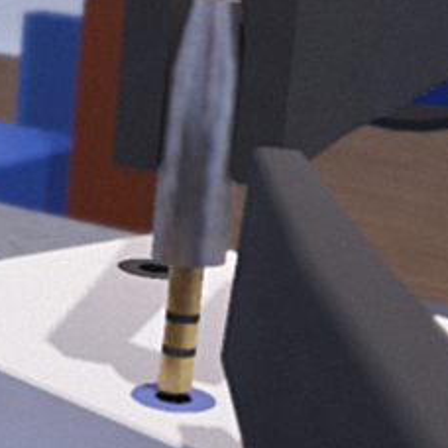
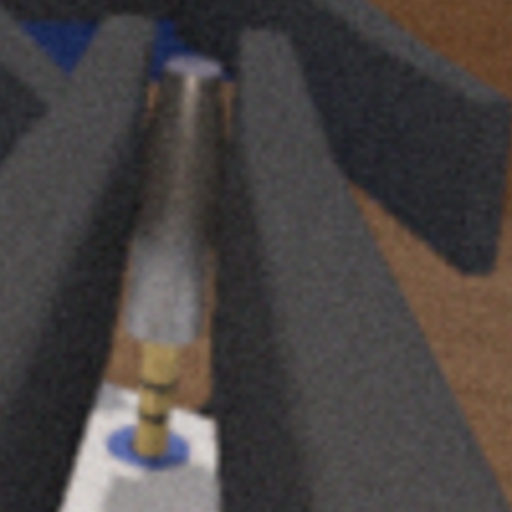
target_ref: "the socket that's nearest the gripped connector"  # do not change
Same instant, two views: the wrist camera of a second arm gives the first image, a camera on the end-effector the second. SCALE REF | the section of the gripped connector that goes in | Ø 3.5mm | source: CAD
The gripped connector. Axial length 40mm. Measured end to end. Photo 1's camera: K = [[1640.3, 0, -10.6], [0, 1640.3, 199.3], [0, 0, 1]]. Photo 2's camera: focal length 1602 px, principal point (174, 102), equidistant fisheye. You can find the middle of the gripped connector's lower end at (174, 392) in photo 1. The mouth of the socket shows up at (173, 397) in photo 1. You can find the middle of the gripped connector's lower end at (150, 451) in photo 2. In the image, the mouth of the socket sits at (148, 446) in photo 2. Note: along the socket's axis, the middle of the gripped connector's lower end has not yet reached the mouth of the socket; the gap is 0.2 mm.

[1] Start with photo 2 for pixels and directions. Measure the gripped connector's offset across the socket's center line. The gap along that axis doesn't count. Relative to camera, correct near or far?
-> Far
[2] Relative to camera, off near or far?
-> Near
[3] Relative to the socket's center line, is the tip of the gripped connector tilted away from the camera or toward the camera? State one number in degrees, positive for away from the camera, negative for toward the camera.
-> +1
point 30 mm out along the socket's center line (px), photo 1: (202, 103)
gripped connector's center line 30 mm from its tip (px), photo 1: (205, 99)
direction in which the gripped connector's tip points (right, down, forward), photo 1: [-0.08, 0.97, 0.21]
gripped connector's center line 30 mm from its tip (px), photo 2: (182, 169)
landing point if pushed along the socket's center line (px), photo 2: (149, 452)
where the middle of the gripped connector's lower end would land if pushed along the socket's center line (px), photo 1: (174, 394)
